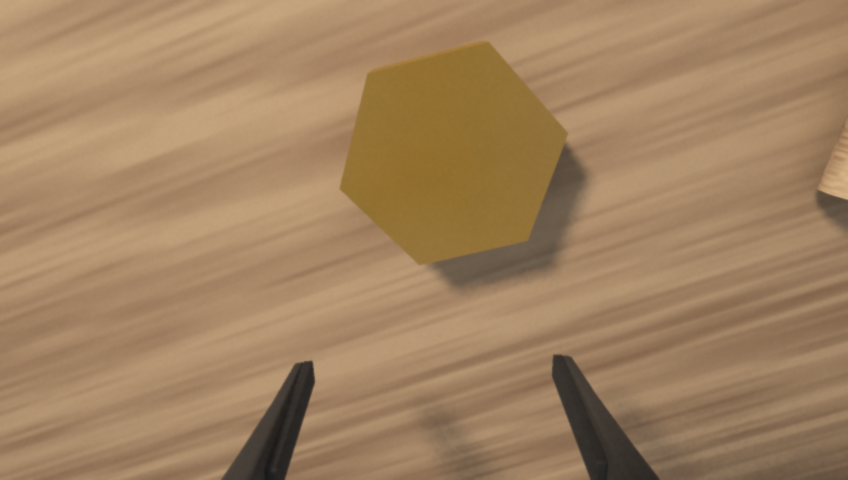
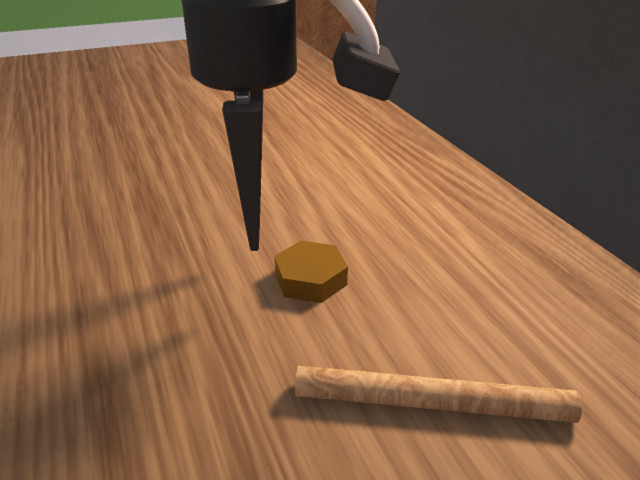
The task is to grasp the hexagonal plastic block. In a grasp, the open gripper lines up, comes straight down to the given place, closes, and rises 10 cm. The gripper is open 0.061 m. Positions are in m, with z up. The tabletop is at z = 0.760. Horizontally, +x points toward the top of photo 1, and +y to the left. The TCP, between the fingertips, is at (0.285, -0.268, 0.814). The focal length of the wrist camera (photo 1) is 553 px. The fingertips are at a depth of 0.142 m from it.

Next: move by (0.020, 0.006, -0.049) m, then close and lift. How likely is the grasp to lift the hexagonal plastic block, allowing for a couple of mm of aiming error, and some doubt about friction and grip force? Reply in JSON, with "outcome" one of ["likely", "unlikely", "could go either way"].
{"outcome": "unlikely"}

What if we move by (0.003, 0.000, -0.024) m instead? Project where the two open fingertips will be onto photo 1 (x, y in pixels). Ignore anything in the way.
(328, 316) and (535, 311)

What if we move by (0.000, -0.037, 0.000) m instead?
(459, 370) and (697, 364)

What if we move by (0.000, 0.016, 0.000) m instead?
(251, 370) and (489, 364)

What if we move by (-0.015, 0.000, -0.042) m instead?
(340, 337) and (521, 332)
